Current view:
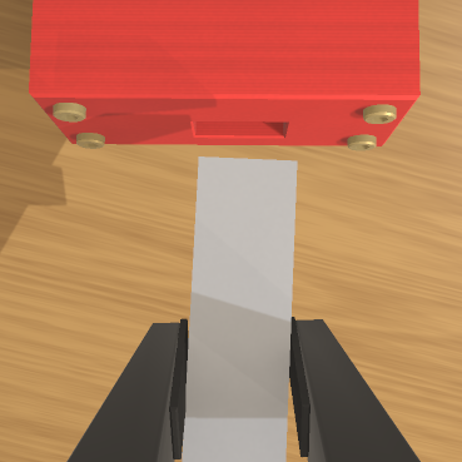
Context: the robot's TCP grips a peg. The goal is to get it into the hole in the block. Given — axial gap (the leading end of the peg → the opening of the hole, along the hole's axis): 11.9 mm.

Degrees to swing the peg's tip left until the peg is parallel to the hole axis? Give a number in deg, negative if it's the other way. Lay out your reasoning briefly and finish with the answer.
Tip at (247, 164)
30 mm back along its center line: (238, 355)
If it were straight, that would be at (245, 355)
The difference has a component of 7.1 px left
At about 6.52 px/mm, that's 7.1 / 6.52 = 1.1 mm
Its rear end leans asin(1.1 / 30) = 2° that way, so its tip points right
Answer: 2

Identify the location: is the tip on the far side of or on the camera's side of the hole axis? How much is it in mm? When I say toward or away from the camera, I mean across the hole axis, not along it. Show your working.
Tip at (247, 164), hole at (239, 130)
Gap along the axis ≈ 11.9 mm
Pushed straight in, it lands at (248, 92)
Its miss has a component of 37.9 px towards the camera
Scale that way ≈ 1.93 px/mm
Offset = 37.9 / 1.93 = 19.6 mm
Answer: camera's side, 19.6 mm

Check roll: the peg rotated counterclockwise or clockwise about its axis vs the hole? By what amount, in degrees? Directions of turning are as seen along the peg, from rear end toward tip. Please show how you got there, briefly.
Across its tip, its midline runs from (200, 162) to (295, 166)
Matched to the hole, that would run from (200, 162) to (295, 166)
So it's rolled about 0°
Answer: 0 degrees

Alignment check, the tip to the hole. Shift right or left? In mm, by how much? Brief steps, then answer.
Tip at (247, 164), hole at (239, 130)
Gap along the axis ≈ 11.9 mm
Pushed straight in, it lands at (248, 92)
Its miss has a component of 8.5 px right
Scale that way ≈ 5.72 px/mm
Offset = 8.5 / 5.72 = 1.5 mm
Answer: left, 1.5 mm
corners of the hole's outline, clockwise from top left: (192, 121), (286, 122), (283, 137), (195, 137)
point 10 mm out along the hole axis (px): (238, 181)
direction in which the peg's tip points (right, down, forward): [0.05, -0.99, 0.11]
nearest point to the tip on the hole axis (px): (238, 192)
